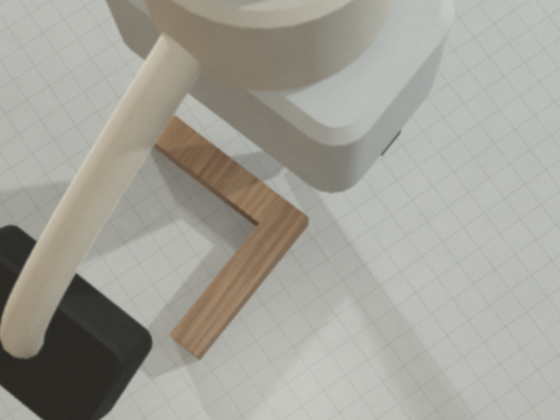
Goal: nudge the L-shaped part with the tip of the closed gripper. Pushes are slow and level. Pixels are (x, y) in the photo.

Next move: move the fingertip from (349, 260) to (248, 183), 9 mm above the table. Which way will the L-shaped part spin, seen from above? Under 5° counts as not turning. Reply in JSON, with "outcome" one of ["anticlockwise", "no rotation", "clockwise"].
{"outcome": "anticlockwise"}
